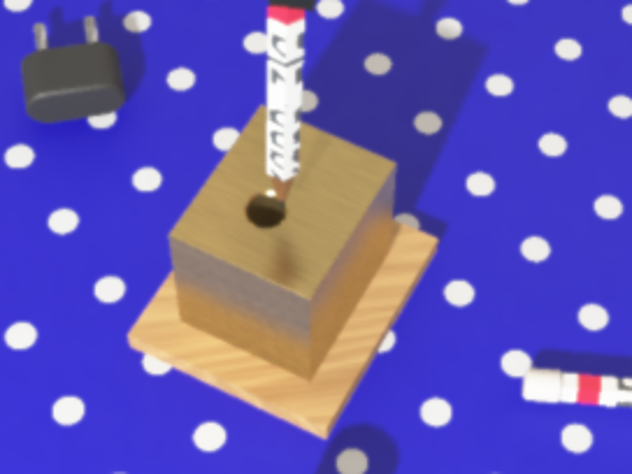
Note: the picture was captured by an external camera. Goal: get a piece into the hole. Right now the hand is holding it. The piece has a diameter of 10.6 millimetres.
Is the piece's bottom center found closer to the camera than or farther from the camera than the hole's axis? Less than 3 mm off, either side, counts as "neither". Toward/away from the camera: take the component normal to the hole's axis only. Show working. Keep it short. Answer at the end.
Bottom at [281, 207], hole at [266, 210]
Gap along the axis ≈ 7.2 mm
Pushed straight in, it lands at [282, 219]
Its miss has a component of 10.5 px closer to the camera
Scale that way ≈ 2.61 px/mm
Offset = 10.5 / 2.61 = 4.0 mm
Final answer: Closer
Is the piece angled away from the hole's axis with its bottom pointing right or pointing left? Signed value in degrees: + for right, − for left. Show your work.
Bottom at [281, 207]
50 mm back along its center line: [284, 118]
If it were straight, that would be at [278, 109]
The difference has a component of 4.8 px right
At about 3.49 px/mm, that's 4.8 / 3.49 = 1.4 mm
Its top leans asin(1.4 / 50) = 2° that way, so its bottom points left
Final answer: -2
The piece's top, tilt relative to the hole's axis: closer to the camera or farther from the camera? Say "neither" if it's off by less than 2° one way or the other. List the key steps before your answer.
Bottom at [281, 207]
50 mm back along its center line: [284, 118]
If it were straight, that would be at [278, 109]
The difference has a component of 8.5 px closer to the camera
At about 2.77 px/mm, that's 8.5 / 2.77 = 3.1 mm
Its top leans asin(3.1 / 50) = 4° that way, so its bottom points farther from the camera
Final answer: Closer
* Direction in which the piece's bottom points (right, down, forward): [-0.10, 0.51, 0.85]
